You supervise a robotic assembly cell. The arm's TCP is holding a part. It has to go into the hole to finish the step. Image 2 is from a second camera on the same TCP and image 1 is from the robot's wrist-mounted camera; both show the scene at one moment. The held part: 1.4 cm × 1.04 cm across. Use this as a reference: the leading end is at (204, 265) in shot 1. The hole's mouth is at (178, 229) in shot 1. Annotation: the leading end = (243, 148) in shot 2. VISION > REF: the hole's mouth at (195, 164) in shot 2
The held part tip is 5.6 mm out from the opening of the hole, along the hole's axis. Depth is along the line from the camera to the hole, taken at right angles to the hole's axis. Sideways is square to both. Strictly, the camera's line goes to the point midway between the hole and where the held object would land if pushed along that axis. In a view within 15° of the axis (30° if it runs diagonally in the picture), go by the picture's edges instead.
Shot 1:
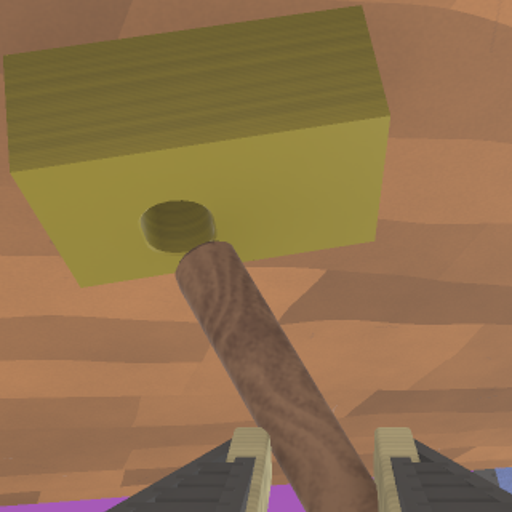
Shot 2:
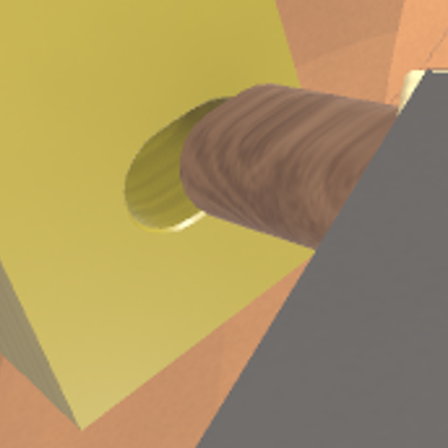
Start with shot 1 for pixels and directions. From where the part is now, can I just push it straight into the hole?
Not yet. Swing the part's rear end 19 degrees to the left, pivoting on its leading end. Shift the part 3 mm to the left and 2 mm toward the viewer. Then slide it straight in.
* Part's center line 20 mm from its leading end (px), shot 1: (262, 364)
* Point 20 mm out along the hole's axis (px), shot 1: (194, 341)
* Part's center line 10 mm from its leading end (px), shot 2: (297, 162)
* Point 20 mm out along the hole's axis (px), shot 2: (323, 255)
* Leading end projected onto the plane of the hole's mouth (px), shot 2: (209, 126)
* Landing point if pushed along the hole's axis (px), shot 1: (199, 235)
